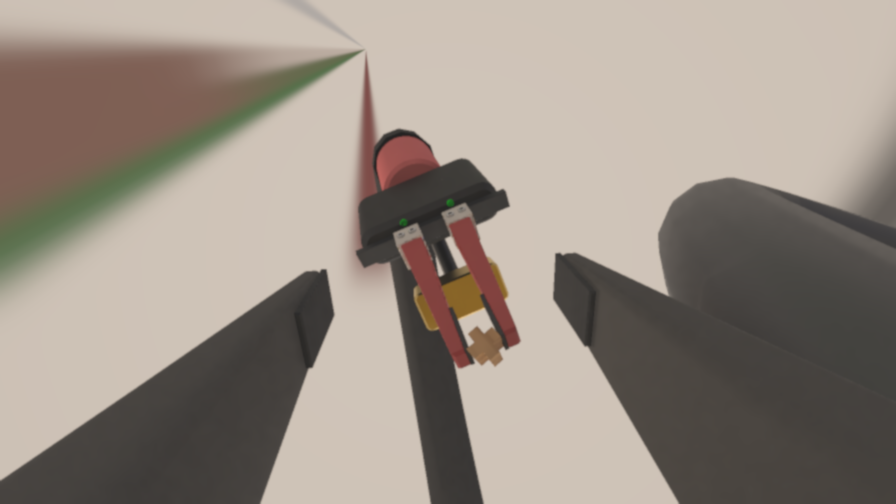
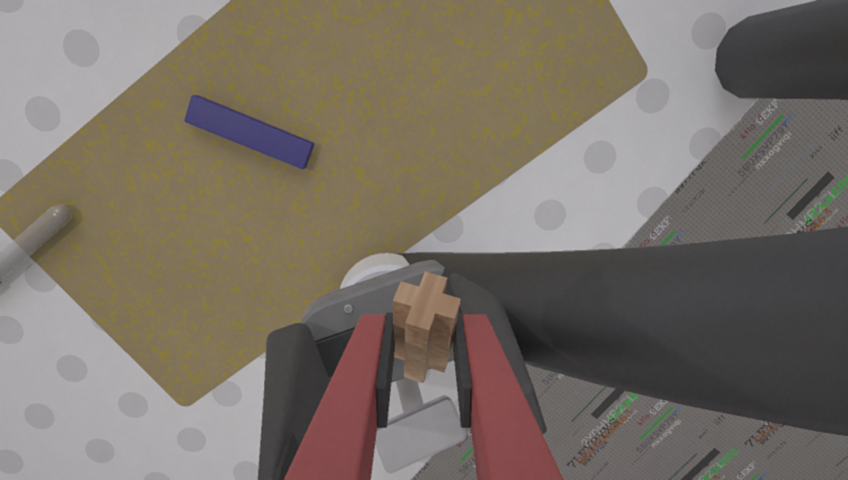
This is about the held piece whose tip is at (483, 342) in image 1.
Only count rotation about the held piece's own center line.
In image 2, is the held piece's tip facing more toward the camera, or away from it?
away

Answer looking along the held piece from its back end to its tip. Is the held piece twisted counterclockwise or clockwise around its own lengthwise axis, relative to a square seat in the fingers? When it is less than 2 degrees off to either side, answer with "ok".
clockwise

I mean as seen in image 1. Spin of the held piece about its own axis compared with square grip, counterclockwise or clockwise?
counterclockwise

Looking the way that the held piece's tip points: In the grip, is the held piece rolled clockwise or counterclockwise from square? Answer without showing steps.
clockwise
